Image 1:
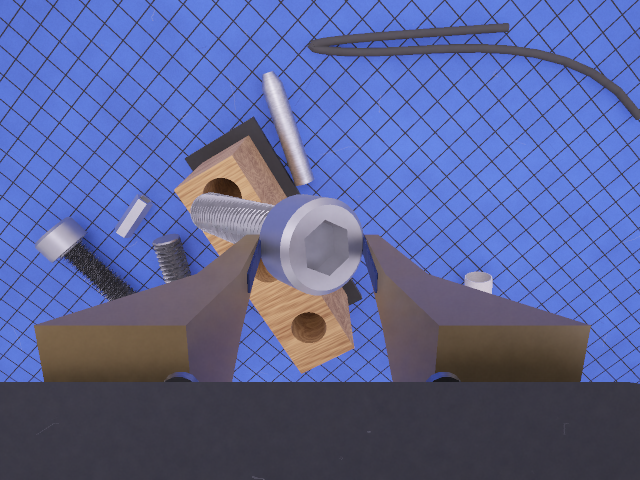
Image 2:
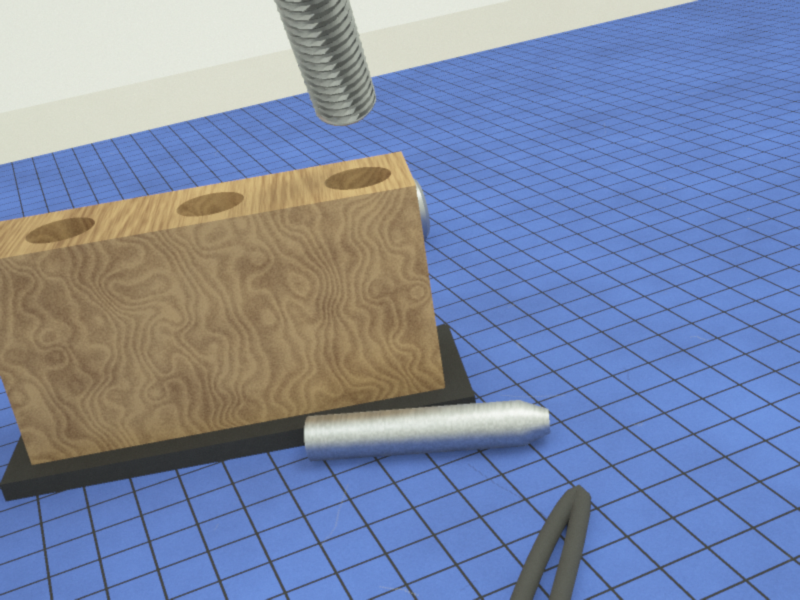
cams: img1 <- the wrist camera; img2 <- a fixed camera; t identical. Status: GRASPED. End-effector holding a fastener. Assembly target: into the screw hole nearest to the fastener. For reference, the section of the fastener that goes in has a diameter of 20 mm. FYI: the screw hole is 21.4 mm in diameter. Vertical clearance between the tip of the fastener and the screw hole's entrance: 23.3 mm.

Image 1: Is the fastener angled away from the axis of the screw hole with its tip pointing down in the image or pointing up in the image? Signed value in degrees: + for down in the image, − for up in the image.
9
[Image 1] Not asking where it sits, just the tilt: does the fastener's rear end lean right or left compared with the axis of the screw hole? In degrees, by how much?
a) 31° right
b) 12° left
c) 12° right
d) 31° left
a
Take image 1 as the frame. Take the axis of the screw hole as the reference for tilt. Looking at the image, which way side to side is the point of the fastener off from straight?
Left
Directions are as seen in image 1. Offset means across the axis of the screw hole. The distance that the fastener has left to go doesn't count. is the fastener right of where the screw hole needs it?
no
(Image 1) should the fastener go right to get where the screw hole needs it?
yes
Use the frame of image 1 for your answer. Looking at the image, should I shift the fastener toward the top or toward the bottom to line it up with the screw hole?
Shift it toward the top of the image.
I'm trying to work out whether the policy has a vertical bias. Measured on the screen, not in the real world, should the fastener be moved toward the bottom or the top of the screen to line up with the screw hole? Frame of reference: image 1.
Top
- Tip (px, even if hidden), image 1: (208, 211)
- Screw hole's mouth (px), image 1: (222, 197)
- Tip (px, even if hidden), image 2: (345, 103)
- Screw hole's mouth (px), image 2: (357, 178)
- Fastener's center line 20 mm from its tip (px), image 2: (330, 56)
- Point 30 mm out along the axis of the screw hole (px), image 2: (341, 84)
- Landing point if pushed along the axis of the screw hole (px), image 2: (357, 175)
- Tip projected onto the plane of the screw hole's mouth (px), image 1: (217, 199)
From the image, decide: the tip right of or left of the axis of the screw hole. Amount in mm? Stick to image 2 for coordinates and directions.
0.2 mm right
